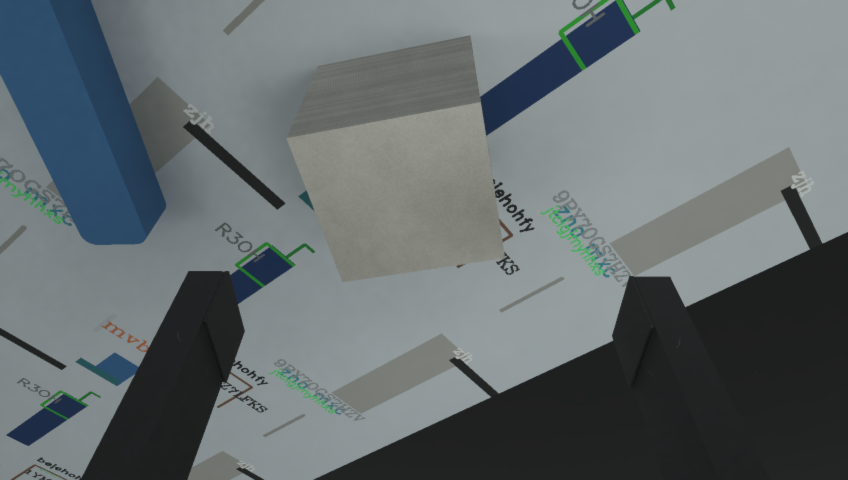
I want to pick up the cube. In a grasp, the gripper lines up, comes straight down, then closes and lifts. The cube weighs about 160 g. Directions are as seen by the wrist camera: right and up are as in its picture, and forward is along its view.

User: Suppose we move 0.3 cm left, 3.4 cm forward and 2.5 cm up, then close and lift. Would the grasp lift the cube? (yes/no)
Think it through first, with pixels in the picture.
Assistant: Open fingertips: (265, 206) and (573, 210)
Their height above the table: 6.0 cm
Way in: clear.
Between the pads: nothing. They close 0.4 cm short of it.
Answer: no

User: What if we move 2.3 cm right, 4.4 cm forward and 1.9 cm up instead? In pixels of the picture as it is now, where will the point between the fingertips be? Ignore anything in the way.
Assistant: (499, 229)
